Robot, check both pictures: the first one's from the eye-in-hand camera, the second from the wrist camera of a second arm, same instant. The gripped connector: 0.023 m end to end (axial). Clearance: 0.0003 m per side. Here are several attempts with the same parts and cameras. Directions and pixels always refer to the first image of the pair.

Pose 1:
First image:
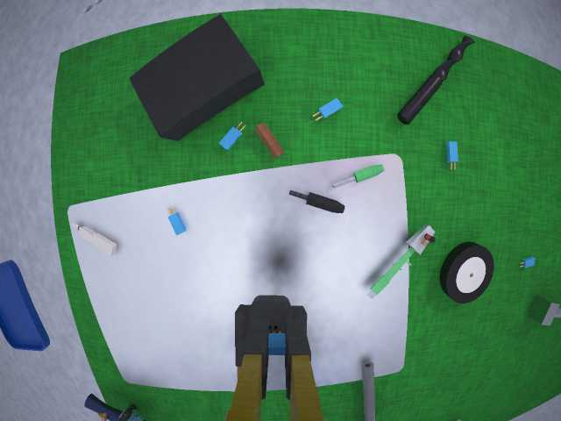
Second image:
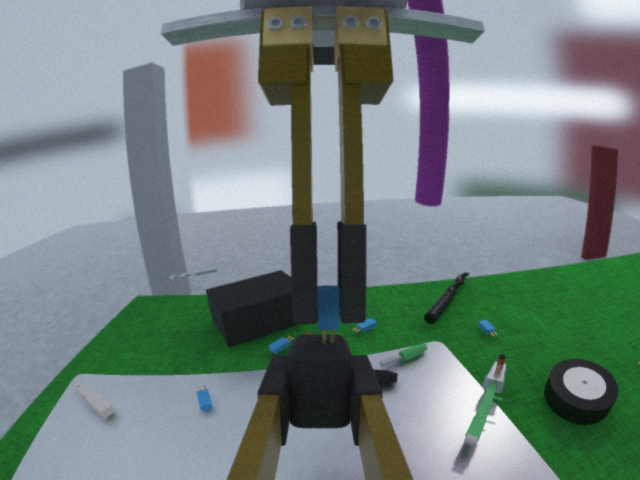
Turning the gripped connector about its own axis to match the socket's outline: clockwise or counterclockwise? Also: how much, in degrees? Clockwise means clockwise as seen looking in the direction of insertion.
0°
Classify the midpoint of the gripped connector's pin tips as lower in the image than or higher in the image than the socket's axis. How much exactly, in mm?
3 mm lower
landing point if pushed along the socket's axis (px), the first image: (277, 332)

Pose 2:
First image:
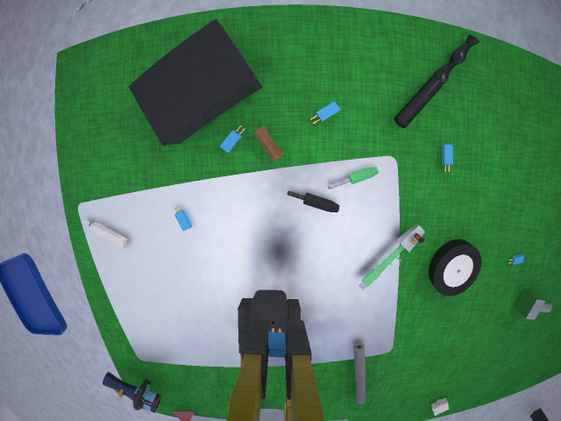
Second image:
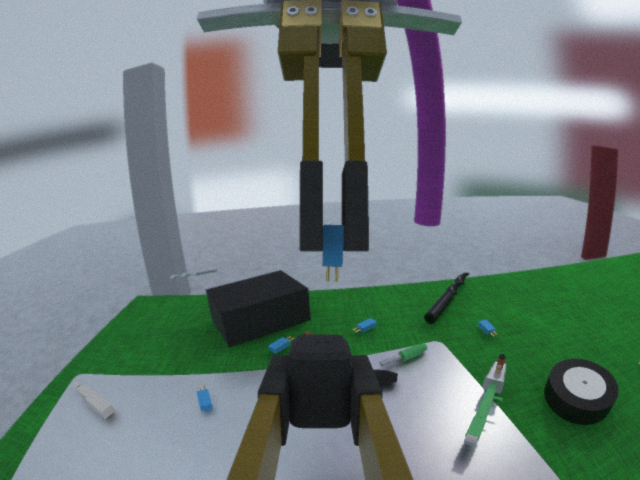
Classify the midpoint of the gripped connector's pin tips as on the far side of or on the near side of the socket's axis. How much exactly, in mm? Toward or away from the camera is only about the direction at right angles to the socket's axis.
5 mm to the near side
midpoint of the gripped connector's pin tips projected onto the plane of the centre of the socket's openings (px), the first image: (276, 315)

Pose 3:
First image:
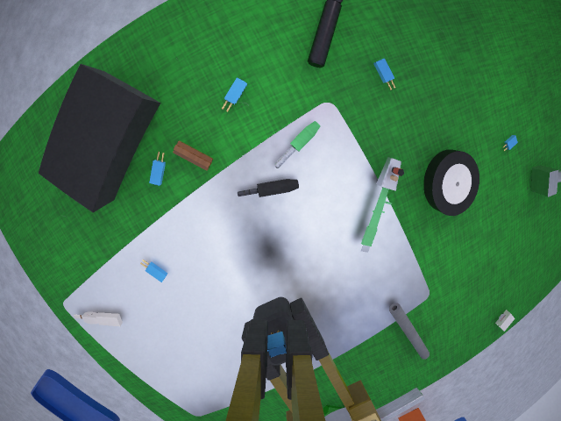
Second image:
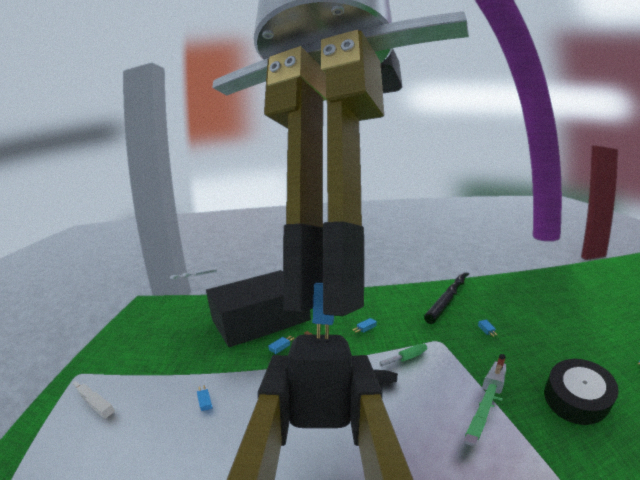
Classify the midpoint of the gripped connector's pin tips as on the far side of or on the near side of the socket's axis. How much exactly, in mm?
4 mm to the near side
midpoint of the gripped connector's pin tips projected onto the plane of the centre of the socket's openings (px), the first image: (275, 331)

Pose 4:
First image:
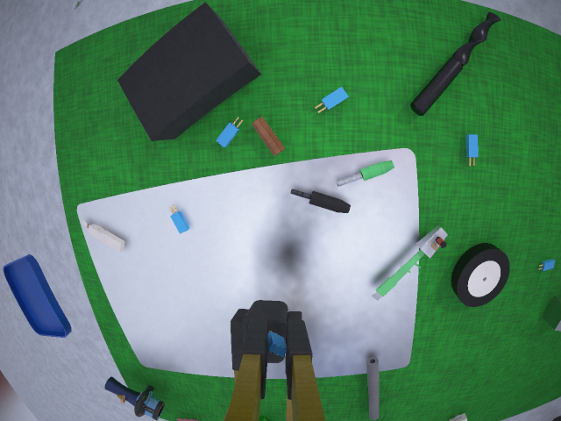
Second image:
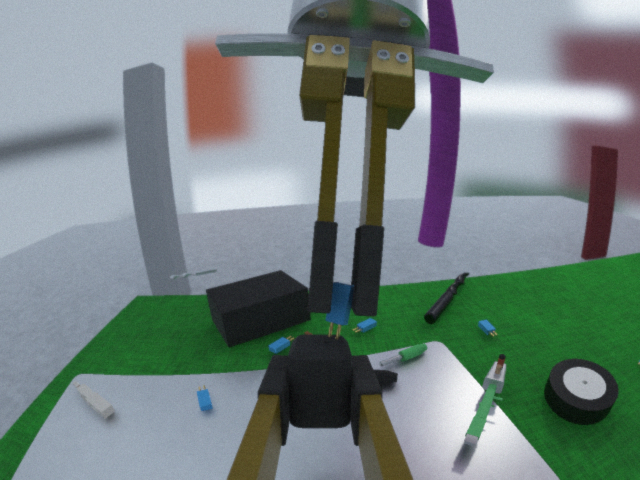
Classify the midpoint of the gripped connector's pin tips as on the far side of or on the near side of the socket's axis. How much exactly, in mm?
5 mm to the near side
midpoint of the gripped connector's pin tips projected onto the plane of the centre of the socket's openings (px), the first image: (273, 332)
